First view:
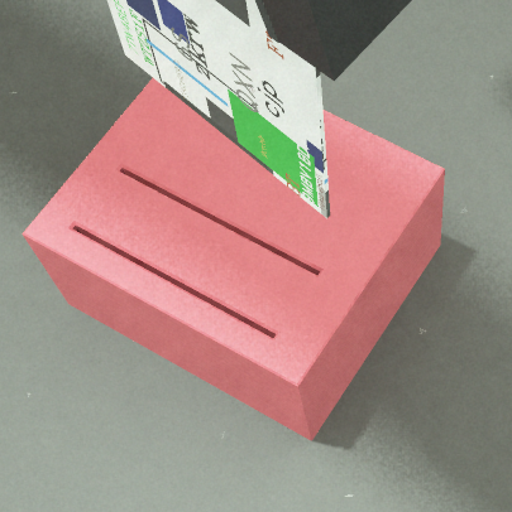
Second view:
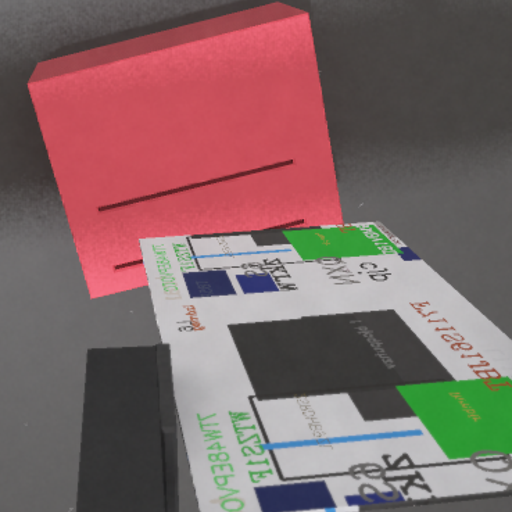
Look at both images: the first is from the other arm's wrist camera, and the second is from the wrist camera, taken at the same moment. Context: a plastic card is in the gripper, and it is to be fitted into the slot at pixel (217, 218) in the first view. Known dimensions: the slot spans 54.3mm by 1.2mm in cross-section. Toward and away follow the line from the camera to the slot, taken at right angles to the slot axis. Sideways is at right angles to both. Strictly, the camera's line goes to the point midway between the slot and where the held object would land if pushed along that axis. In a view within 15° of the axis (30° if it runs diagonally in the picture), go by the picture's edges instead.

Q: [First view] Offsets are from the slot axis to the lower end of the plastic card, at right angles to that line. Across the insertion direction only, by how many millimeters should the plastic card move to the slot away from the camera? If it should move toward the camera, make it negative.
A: +7.5 mm
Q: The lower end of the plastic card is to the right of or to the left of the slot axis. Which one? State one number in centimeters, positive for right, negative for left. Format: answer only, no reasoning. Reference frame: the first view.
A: 0.65
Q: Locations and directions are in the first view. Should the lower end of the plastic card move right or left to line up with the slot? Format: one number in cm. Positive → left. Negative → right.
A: 0.65
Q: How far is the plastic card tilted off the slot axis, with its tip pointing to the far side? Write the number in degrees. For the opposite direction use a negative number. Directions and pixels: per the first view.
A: 2
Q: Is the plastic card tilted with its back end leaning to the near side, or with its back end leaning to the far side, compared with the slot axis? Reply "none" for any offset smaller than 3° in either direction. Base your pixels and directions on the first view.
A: none
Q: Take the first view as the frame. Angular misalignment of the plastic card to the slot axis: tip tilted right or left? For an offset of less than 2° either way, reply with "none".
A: none
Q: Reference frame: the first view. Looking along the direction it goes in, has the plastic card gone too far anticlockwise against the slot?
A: No
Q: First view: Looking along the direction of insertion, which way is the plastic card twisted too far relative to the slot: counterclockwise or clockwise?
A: clockwise
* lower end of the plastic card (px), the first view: [225, 133]
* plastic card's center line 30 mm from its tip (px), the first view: [201, 26]
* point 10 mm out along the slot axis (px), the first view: [209, 194]
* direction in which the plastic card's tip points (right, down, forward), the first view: [-0.03, 0.37, 0.93]
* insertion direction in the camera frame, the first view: [0.01, 0.38, 0.92]
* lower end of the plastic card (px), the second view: [260, 231]
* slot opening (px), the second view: [195, 186]
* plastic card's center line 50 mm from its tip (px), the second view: [334, 344]
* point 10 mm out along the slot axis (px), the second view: [200, 198]
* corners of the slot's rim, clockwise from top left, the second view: [101, 207], [289, 161], [290, 165], [102, 211]
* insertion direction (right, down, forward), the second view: [-0.06, -0.32, 0.94]
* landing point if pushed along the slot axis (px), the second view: [231, 178]
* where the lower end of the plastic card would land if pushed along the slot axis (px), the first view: [253, 238]
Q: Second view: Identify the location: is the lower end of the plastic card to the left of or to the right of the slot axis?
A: right
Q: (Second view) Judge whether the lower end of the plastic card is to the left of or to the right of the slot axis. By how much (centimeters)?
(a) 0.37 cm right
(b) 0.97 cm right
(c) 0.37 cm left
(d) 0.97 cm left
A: b
